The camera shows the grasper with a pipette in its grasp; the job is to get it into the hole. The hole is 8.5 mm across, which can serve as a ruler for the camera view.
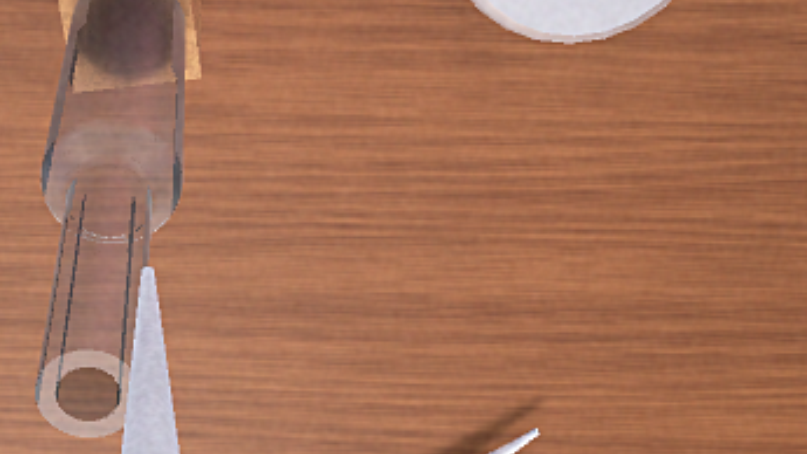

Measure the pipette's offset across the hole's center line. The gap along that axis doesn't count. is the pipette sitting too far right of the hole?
yes
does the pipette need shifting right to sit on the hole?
no
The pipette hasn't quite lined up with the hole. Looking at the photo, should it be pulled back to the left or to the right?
It should be pulled back to the left.
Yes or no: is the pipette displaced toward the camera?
Yes
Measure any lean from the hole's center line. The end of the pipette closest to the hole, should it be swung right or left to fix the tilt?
It should be swung right.
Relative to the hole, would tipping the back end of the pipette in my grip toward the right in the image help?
No
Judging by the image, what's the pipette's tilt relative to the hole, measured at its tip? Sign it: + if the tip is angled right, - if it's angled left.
-2°
